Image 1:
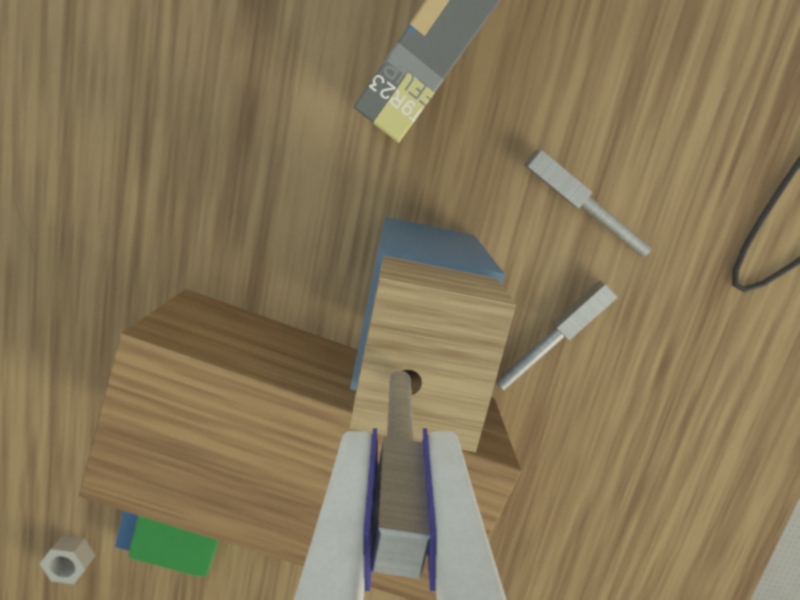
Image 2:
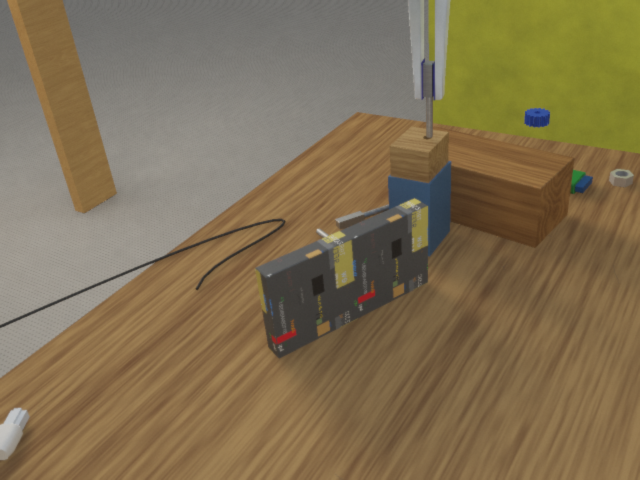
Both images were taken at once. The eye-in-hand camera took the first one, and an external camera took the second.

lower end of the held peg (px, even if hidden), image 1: (400, 379)
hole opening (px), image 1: (407, 382)
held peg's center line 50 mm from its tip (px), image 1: (400, 494)
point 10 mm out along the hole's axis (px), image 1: (408, 399)
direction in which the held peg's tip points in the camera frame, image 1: [0.00, -0.27, 0.96]
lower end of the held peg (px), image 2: (429, 136)
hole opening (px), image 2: (427, 137)
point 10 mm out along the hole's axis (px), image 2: (427, 126)
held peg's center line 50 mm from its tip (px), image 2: (429, 80)
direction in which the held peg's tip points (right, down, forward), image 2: [0.09, 0.84, 0.53]
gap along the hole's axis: 0.1 cm
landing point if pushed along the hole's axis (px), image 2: (429, 138)
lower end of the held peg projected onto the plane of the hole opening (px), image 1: (400, 377)

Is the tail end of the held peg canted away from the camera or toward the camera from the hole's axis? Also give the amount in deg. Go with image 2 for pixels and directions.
0 degrees

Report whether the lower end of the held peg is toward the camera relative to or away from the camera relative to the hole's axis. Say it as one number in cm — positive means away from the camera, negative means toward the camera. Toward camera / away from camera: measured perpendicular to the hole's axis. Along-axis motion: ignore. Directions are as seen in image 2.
-0.2
